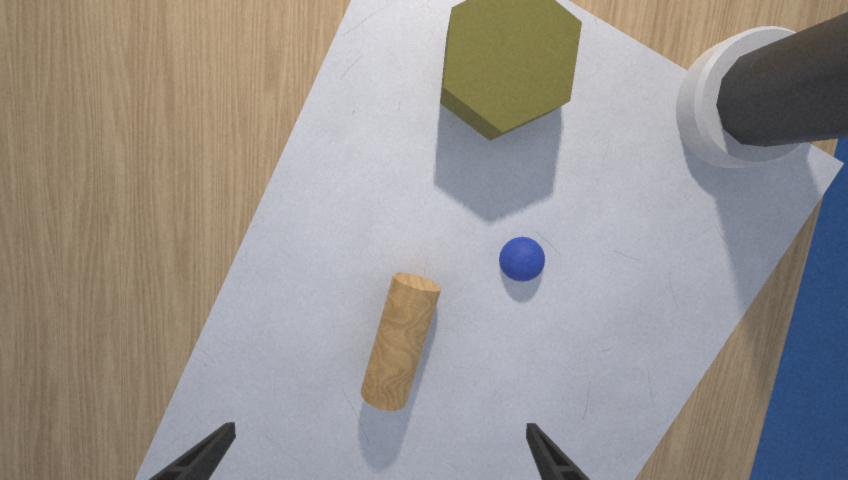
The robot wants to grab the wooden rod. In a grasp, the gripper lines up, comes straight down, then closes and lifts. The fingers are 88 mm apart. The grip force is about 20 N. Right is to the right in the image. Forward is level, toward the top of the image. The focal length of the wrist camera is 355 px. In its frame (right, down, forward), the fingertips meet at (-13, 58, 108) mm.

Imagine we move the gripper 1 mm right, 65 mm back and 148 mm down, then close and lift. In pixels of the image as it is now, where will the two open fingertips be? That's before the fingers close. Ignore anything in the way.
(344, 375) and (463, 375)

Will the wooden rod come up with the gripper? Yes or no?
Yes

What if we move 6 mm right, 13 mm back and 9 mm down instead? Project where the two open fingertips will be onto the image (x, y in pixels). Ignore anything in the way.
(270, 446) and (532, 446)

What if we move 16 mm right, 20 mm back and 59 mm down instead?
(336, 384) and (520, 385)

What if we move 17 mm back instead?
(239, 479) and (523, 478)

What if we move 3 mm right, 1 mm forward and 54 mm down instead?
(302, 346) and (496, 347)
